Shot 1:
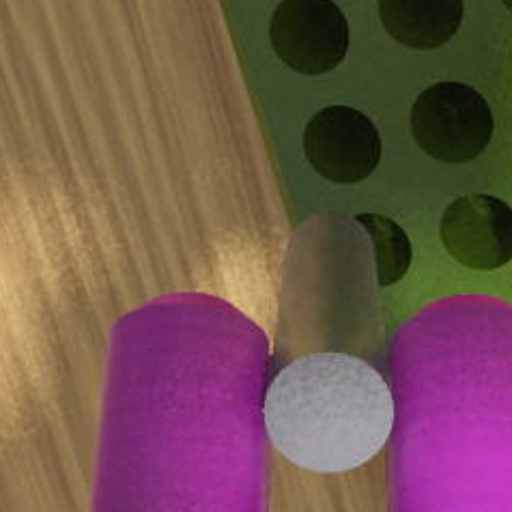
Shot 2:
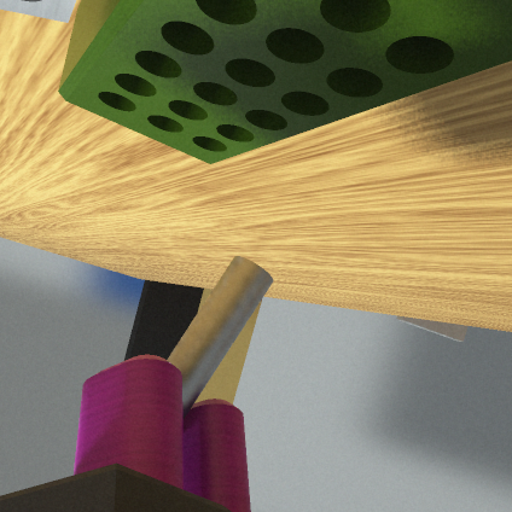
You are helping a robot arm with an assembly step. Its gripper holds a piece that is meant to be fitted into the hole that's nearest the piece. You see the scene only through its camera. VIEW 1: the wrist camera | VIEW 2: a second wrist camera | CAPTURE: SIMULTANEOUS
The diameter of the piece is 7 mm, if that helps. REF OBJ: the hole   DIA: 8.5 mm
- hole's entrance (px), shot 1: (451, 122)
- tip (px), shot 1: (330, 254)
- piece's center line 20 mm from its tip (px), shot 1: (329, 339)
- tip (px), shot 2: (253, 269)
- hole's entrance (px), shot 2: (294, 46)
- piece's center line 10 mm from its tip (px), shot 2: (217, 324)
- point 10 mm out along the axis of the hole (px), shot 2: (275, 116)
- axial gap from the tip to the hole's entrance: 31.9 mm
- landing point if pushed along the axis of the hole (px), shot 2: (313, 54)
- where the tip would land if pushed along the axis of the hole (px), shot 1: (424, 134)

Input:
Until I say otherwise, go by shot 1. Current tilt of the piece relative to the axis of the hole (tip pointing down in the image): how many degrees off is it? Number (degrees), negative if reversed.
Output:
7.9

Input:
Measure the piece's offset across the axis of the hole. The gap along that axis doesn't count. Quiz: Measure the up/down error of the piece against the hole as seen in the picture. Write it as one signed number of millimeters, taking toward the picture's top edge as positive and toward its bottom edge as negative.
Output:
-1.5 mm

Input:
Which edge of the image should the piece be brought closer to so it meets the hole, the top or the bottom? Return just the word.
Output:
top

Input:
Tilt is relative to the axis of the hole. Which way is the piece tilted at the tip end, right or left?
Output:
Left

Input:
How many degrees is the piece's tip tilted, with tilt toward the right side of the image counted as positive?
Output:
-17.2°
